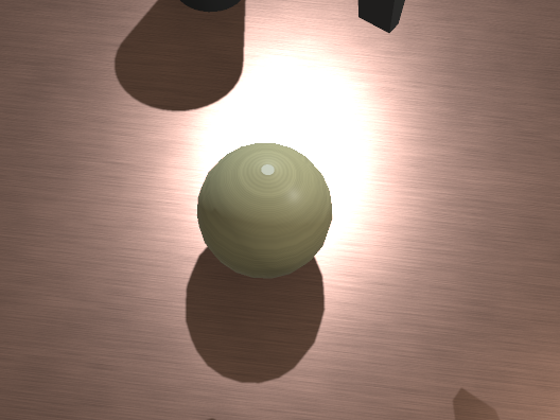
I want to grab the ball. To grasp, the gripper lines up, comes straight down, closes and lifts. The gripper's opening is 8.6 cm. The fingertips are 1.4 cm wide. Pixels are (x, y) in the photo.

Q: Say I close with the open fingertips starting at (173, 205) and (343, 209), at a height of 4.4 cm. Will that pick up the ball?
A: Yes
